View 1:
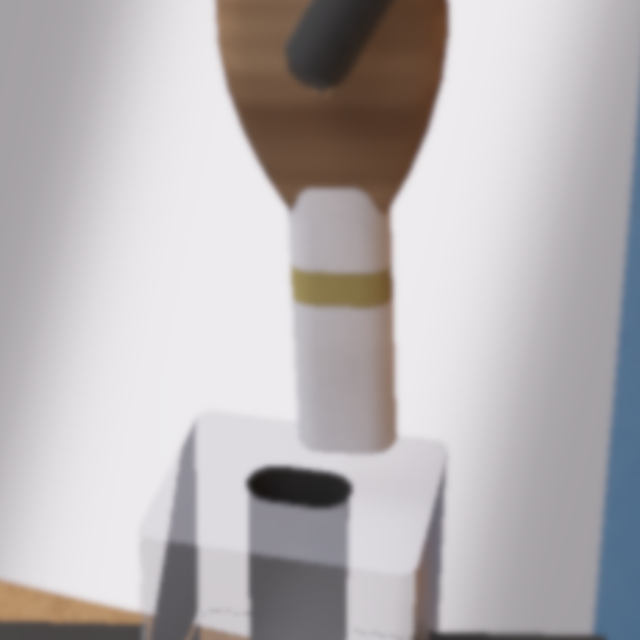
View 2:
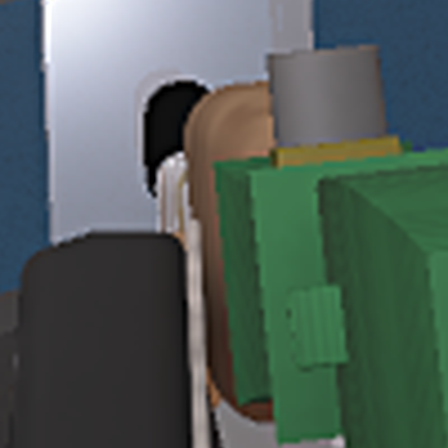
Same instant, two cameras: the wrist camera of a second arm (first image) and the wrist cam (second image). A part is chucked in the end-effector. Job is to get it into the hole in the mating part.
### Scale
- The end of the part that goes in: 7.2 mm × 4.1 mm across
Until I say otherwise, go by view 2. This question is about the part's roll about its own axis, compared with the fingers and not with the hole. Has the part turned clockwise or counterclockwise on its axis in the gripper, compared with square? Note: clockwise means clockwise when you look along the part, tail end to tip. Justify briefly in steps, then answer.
Across its tip, its midline runs from (185, 151) to (197, 272)
Square in the fingers, that would run from (191, 151) to (191, 272)
So it's rolled about 6° counterclockwise
Answer: Counterclockwise

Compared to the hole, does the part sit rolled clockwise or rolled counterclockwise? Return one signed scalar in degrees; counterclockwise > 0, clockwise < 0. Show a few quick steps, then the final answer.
Across its tip, its midline runs from (185, 151) to (197, 272)
Matched to the hole, that would run from (189, 151) to (194, 272)
So it's rolled about 3° counterclockwise
Answer: +3

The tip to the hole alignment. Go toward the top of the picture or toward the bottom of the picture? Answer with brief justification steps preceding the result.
Tip at (191, 211), hole at (183, 145)
Gap along the axis ≈ 4.5 mm
Pushed straight in, it lands at (186, 203)
Its miss has a component of 57.6 px toward the bottom of the picture
Scale that way ≈ 16.37 px/mm
Offset = 57.6 / 16.37 = 3.5 mm
Answer: Up

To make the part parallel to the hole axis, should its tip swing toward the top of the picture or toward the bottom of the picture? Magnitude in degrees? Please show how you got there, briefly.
Tip at (191, 211)
50 mm back along its center line: (346, 280)
If it were straight, that would be at (287, 366)
The difference has a component of 84.0 px toward the top of the picture
At about 26.62 px/mm, that's 84.0 / 26.62 = 3.2 mm
Its tail end leans asin(3.2 / 50) = 4° that way, so its tip points toward the bottom of the picture
Answer: 4 deg up

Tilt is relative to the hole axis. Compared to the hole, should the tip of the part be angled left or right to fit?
Right.
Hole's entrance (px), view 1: (299, 486)
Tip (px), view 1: (347, 439)
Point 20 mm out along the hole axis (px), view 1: (301, 240)
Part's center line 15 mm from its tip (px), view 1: (340, 247)
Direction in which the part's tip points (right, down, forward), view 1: [0.03, 0.94, 0.33]
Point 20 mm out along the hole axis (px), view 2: (209, 179)
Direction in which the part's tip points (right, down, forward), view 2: [-0.13, 0.13, 0.98]
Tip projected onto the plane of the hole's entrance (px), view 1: (346, 492)
